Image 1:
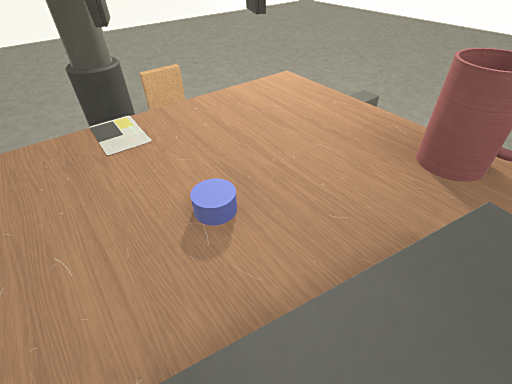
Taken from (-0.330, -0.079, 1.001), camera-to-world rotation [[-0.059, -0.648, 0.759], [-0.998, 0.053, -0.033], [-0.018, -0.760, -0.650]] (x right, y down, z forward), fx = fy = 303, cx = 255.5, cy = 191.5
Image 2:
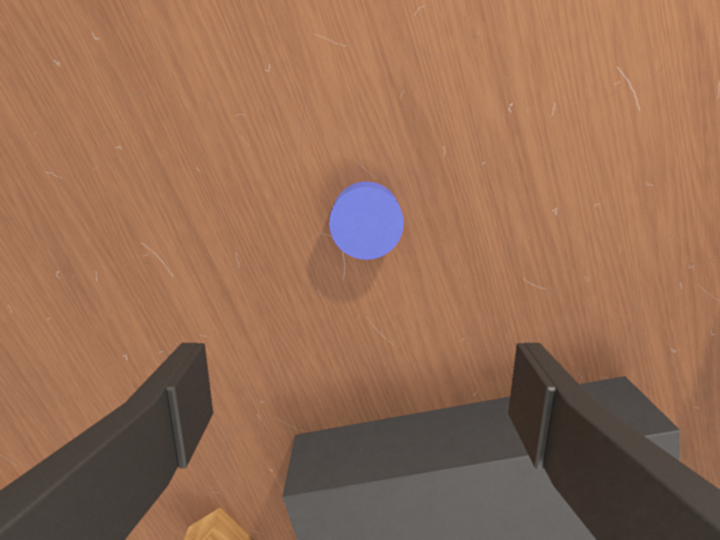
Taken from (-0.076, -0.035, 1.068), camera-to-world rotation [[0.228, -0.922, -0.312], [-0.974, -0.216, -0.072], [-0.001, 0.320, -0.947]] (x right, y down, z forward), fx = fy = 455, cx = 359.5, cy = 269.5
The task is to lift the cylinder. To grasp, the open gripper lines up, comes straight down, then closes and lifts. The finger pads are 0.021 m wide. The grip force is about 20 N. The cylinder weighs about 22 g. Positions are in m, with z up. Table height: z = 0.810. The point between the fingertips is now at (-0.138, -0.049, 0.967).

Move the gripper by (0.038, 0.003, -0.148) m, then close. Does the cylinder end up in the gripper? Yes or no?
No
